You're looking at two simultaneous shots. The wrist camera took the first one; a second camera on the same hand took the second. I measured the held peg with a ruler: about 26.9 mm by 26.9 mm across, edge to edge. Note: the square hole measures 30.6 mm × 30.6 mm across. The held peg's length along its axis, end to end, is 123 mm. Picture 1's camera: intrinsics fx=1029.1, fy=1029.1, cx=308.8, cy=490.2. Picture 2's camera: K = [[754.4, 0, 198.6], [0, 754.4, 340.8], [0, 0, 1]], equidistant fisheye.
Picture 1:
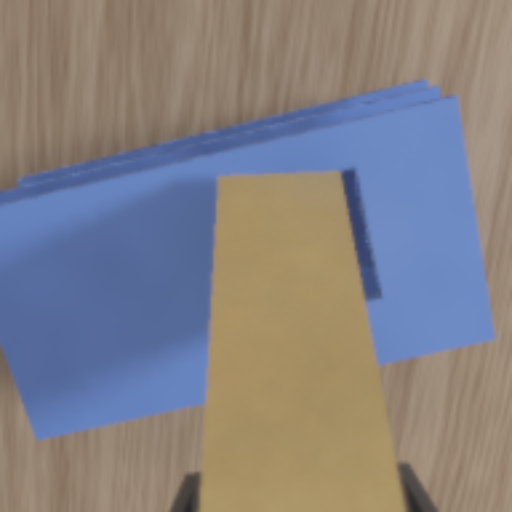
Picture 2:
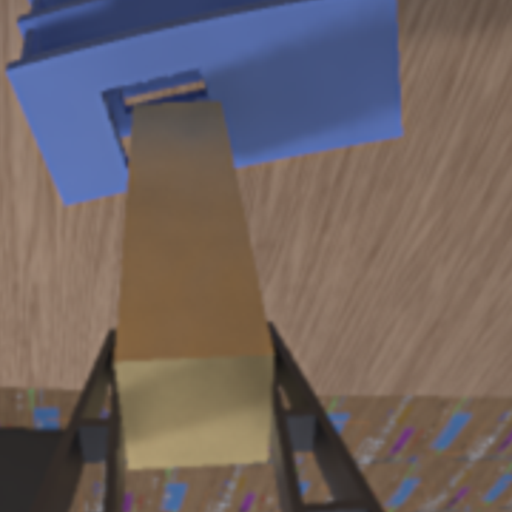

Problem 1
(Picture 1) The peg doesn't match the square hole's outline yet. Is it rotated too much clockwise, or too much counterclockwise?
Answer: It's rotated too much clockwise.
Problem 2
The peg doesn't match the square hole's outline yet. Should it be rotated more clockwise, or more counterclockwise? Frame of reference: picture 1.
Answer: It should be rotated more counterclockwise.
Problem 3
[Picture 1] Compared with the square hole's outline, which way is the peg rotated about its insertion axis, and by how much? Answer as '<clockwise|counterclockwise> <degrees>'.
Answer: clockwise 11.2
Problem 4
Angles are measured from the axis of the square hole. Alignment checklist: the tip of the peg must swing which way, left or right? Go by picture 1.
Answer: right
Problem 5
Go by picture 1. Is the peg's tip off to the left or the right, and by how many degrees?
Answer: The left, 2.3°
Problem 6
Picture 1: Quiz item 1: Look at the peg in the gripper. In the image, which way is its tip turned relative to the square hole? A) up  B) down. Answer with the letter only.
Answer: A
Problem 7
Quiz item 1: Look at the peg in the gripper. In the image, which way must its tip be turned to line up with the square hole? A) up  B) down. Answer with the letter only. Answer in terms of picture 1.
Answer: B
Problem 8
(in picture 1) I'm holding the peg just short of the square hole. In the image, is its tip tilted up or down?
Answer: Up
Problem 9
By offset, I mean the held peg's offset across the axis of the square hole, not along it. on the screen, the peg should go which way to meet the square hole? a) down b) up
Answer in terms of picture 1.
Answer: a
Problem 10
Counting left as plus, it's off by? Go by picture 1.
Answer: 4.9 mm
